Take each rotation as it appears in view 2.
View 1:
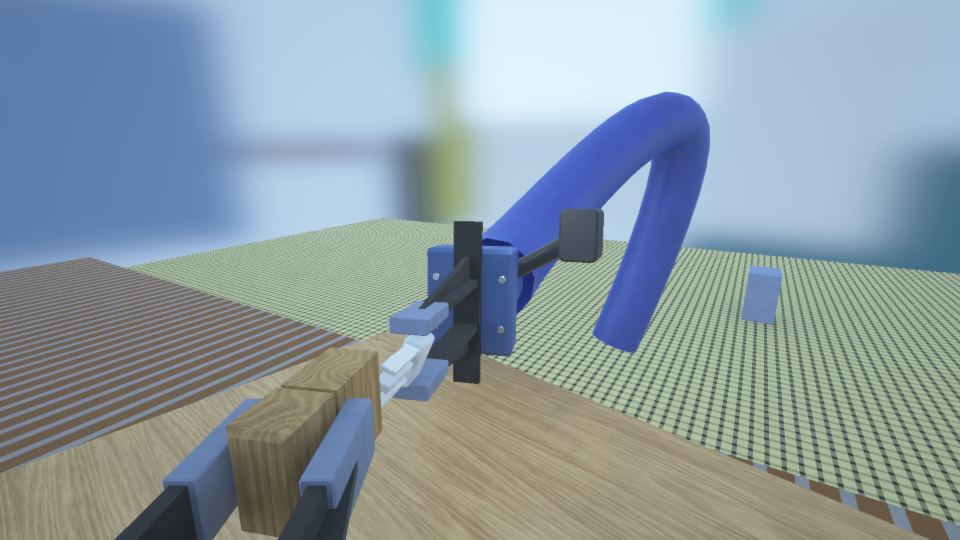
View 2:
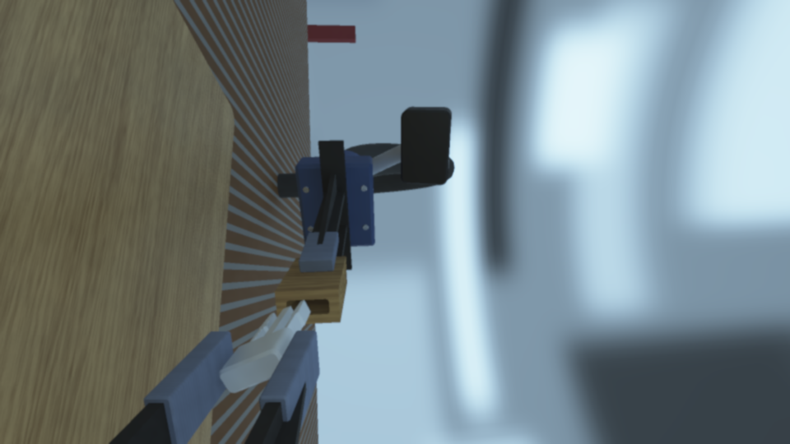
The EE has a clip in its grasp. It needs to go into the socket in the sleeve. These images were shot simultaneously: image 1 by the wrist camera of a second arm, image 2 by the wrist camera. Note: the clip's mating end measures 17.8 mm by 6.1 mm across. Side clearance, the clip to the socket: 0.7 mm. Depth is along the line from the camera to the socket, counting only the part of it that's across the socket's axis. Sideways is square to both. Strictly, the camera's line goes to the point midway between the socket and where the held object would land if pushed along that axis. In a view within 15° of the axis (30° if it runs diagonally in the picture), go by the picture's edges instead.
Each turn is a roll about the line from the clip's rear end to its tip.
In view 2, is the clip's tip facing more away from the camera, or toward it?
Away
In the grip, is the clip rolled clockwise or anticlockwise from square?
Anticlockwise
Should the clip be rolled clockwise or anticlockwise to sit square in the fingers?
Clockwise
